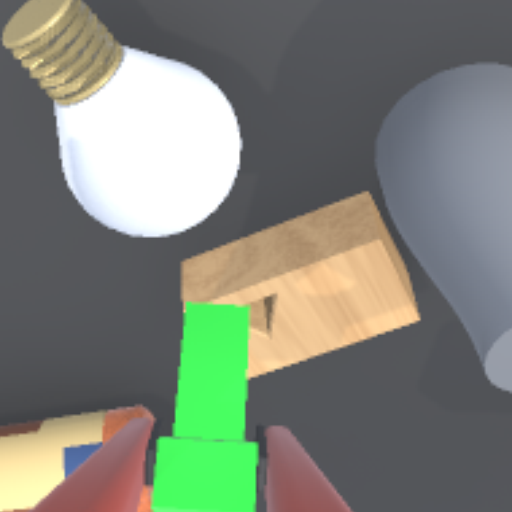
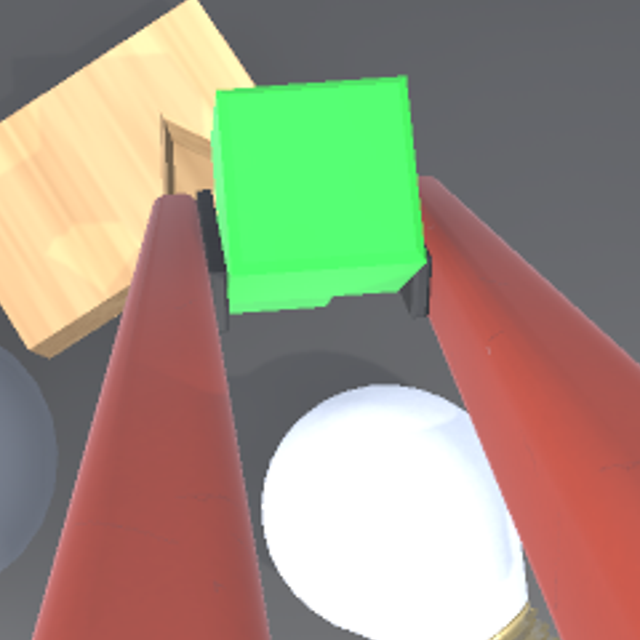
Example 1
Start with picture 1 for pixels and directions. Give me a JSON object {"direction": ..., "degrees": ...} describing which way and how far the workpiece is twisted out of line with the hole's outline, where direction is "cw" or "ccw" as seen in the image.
{"direction": "cw", "degrees": 28}

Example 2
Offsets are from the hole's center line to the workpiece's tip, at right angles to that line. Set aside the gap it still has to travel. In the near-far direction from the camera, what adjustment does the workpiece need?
Move it farther from the camera.

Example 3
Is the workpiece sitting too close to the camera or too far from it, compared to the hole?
Too close

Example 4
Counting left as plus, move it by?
-8.3 mm

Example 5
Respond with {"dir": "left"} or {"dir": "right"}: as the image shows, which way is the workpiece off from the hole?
{"dir": "left"}

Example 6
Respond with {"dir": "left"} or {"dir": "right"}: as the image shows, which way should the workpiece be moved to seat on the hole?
{"dir": "right"}

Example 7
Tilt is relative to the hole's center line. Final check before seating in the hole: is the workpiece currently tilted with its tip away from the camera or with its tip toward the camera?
It is tilted with its tip 2° toward the camera.

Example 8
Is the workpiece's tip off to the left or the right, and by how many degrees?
The right, 6°

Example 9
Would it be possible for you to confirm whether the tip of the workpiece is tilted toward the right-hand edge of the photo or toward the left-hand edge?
It is tilted toward the right-hand edge.
